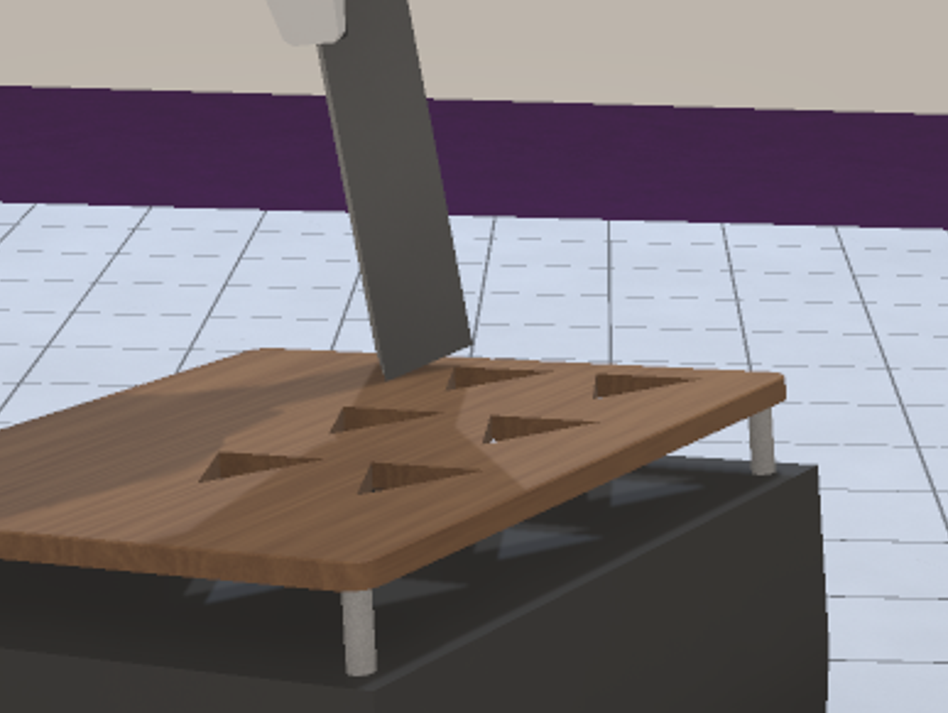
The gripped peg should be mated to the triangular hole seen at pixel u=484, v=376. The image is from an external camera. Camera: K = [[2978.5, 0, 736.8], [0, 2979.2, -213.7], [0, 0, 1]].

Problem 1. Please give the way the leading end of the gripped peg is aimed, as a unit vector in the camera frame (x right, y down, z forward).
[0.17, 0.98, 0.13]
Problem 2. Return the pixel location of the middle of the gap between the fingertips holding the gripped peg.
(342, 27)
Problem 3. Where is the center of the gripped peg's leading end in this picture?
(411, 359)
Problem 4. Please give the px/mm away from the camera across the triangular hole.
0.9
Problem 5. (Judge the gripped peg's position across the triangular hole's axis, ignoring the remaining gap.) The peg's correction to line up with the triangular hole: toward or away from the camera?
Toward
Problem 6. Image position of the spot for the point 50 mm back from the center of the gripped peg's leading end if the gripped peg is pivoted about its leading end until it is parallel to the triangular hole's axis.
(397, 131)
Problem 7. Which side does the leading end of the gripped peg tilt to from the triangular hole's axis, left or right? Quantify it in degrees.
Right, 6.9 deg
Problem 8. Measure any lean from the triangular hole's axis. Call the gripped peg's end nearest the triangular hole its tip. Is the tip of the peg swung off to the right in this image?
Yes.
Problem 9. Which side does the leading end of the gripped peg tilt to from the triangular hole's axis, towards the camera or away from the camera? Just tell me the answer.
Away
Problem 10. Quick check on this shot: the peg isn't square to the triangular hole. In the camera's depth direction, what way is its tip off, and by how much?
Away from the camera, 6.5°
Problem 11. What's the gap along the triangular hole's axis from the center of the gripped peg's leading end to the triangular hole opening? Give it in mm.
2.2 mm
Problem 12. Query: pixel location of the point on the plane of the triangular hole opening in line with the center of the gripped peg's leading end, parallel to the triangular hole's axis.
(412, 369)
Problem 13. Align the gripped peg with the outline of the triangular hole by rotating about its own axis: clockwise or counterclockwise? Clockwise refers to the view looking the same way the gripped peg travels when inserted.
Clockwise
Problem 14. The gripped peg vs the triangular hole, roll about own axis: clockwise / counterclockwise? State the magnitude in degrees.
Counterclockwise, 10.7 deg
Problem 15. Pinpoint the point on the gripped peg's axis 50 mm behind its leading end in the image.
(369, 139)
